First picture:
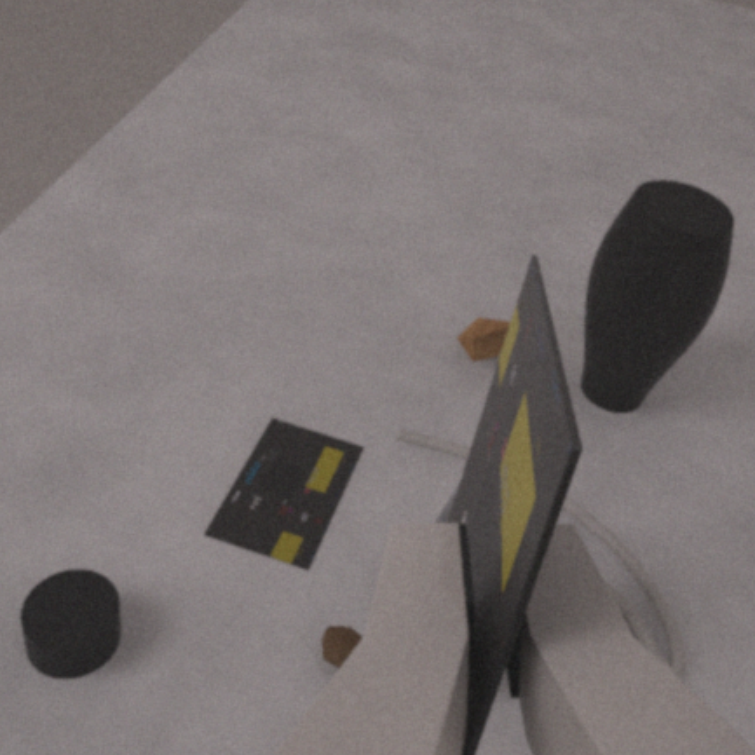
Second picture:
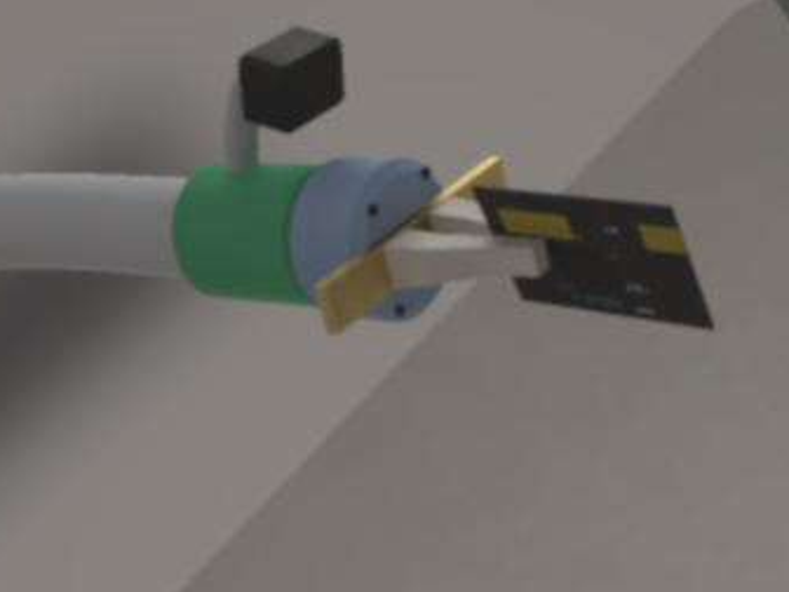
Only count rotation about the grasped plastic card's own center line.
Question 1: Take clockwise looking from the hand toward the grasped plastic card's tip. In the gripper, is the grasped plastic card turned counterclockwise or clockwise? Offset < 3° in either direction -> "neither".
clockwise

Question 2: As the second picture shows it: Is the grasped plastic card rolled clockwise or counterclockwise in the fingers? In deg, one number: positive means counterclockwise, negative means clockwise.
15

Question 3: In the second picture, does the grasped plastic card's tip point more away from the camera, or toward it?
toward

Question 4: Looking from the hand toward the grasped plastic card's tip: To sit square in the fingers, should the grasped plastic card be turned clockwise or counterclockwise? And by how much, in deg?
counterclockwise, 15°
